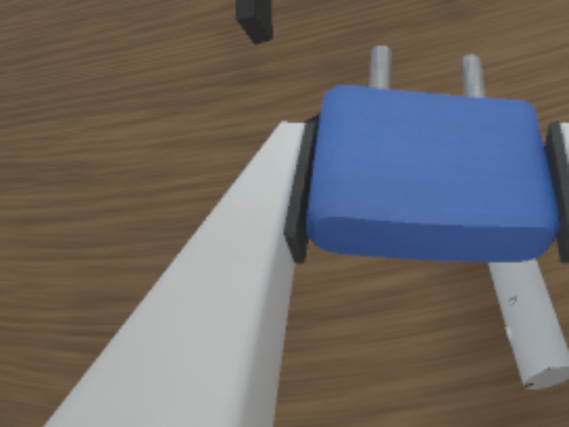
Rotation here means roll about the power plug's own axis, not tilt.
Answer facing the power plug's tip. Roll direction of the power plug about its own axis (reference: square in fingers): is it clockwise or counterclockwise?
counterclockwise
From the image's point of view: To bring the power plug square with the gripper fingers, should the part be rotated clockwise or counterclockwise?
counterclockwise
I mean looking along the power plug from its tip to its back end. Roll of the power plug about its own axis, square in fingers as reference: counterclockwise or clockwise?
counterclockwise
